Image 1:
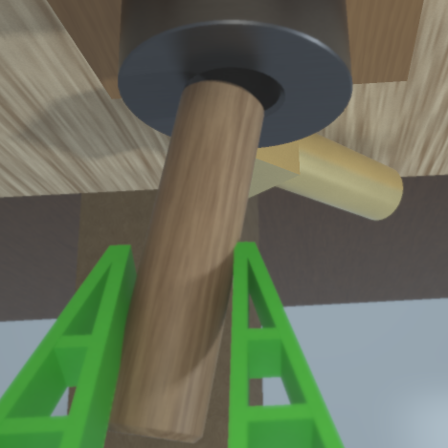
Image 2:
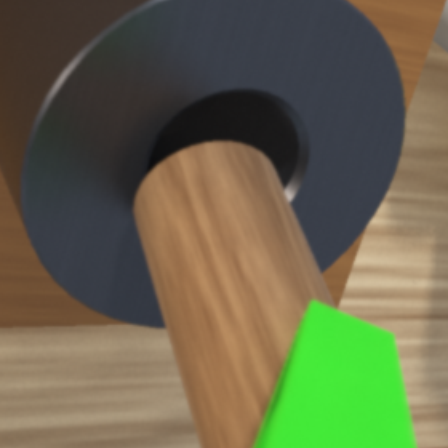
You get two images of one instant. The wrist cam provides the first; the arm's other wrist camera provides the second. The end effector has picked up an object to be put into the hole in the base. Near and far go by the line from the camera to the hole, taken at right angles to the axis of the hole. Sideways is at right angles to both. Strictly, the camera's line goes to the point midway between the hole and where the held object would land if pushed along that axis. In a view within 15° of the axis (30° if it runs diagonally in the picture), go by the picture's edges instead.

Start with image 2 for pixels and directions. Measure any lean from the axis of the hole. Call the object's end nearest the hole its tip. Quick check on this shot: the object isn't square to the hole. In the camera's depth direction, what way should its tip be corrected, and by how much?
Away from the camera, 6°
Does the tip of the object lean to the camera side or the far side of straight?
It leans to the camera side, by 6°.
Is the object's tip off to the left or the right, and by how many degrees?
The right, 9°
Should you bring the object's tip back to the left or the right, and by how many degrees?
The left, 9°
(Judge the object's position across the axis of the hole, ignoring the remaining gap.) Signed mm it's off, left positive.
4 mm
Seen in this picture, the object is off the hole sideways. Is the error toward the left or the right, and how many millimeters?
Toward the left, 4 mm
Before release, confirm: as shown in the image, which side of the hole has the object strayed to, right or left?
Left
